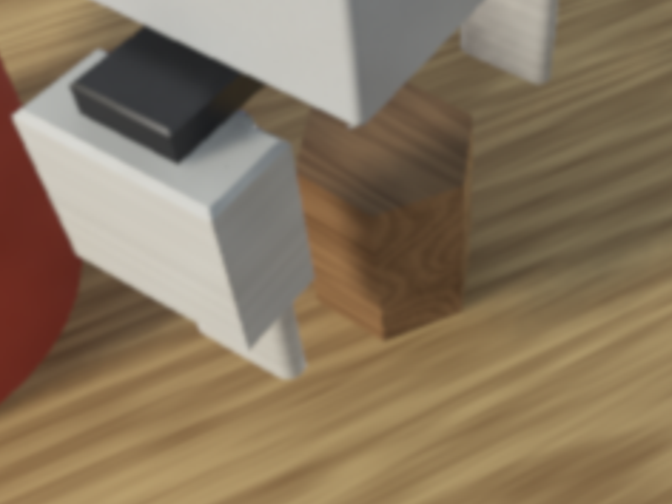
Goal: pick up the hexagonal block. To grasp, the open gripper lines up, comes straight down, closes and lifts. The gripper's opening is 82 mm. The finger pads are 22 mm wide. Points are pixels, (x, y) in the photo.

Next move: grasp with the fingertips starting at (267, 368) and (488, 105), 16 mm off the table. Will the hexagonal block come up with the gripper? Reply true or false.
true
